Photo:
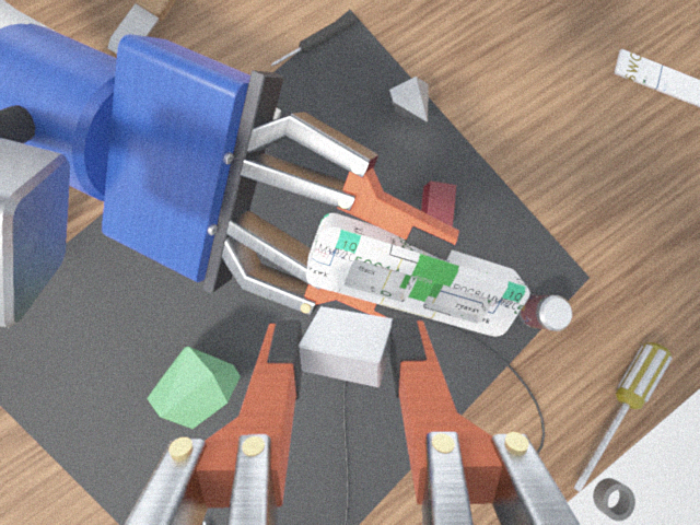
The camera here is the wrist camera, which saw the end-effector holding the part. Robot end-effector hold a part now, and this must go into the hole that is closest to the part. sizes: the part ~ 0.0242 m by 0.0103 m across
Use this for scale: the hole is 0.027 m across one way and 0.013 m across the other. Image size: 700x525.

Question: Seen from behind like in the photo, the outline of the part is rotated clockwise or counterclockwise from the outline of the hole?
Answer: counterclockwise

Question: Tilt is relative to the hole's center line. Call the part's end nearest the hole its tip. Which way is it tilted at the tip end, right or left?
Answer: right

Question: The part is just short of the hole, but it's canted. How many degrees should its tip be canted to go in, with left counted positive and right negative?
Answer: +18.4°

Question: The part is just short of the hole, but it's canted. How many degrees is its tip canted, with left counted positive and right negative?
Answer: -18.4°

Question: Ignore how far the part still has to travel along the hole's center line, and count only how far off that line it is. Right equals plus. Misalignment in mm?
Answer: -10 mm

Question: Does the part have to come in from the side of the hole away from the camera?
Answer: No

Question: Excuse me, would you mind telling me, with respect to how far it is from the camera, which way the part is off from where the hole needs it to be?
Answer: Too near the camera
